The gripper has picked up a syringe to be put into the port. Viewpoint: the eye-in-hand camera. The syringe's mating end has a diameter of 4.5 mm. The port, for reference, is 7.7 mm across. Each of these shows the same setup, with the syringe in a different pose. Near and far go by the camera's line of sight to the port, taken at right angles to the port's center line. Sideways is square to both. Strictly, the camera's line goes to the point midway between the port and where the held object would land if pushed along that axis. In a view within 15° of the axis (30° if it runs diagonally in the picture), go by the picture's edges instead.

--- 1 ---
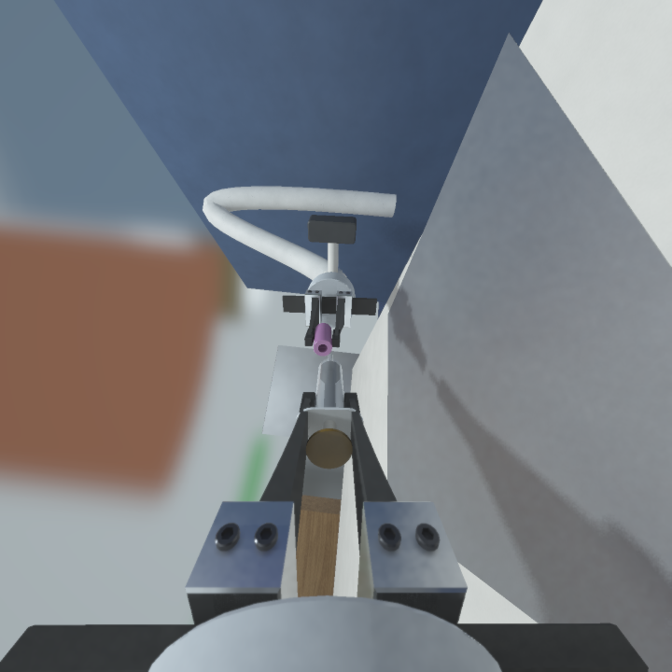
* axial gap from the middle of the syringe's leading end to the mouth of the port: 11.3 mm

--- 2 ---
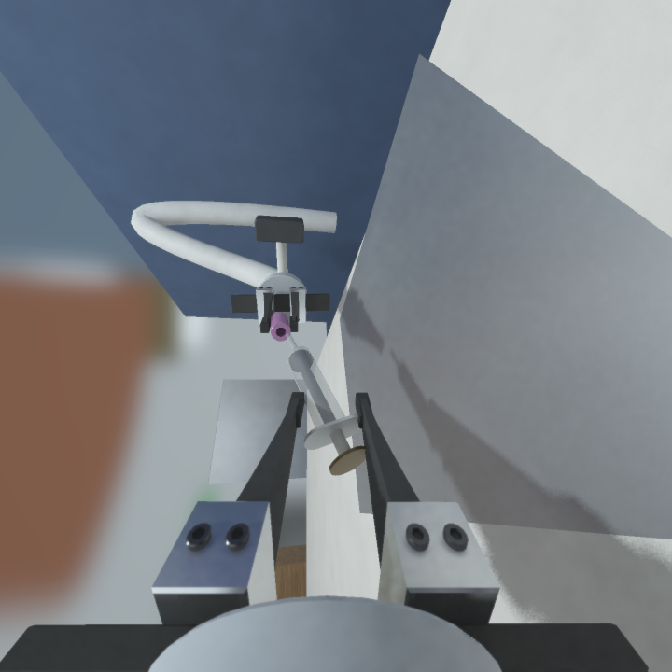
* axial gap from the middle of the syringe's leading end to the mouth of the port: 15.7 mm

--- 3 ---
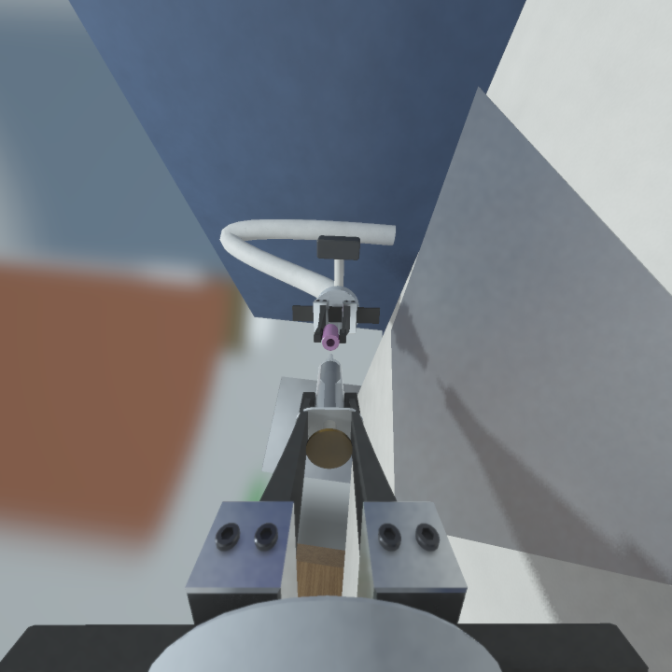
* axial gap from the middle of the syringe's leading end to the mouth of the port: 28.3 mm

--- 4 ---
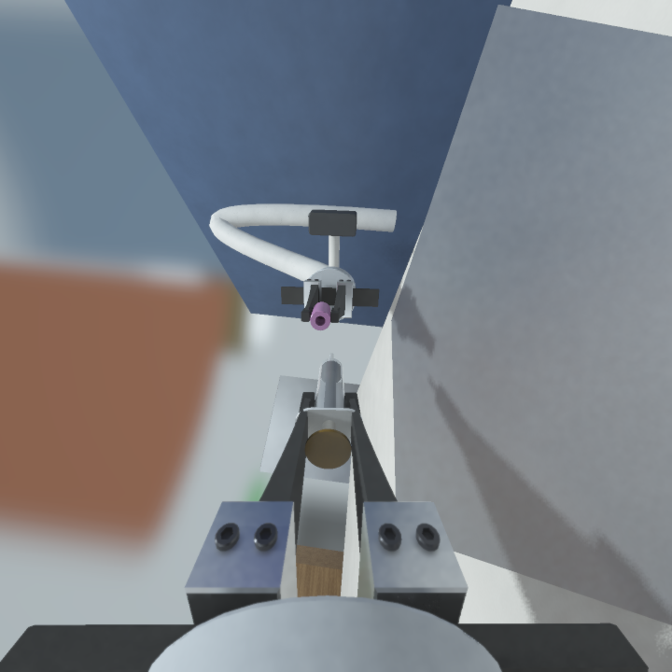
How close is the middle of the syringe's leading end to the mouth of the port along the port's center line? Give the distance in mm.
Can't tell exactly at this size: about 0 to 16 mm. A closer look would settle it.

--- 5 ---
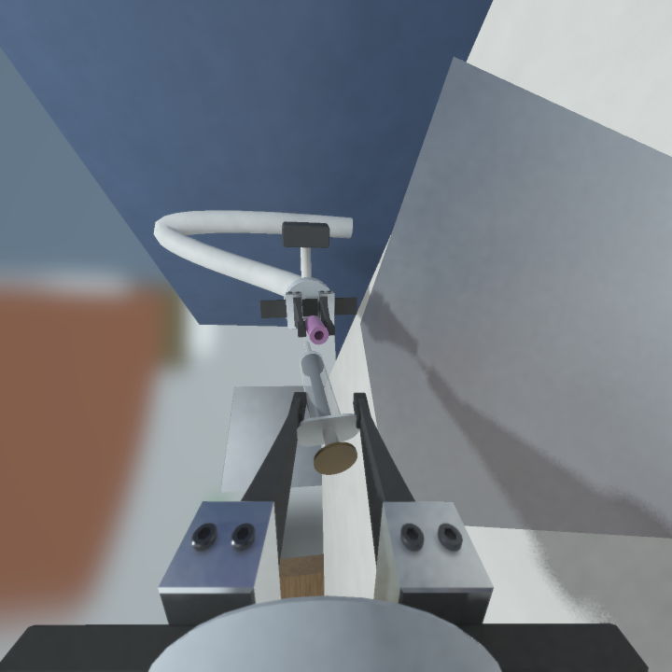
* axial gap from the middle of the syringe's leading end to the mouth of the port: 4.0 mm

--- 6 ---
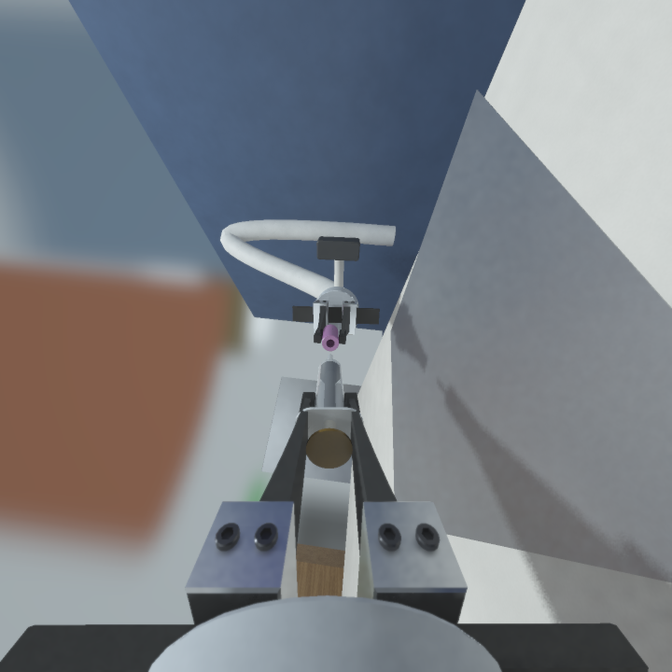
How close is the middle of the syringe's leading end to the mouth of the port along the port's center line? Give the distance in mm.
Can't tell exactly at this size: about 24 to 48 mm. A closer look would settle it.
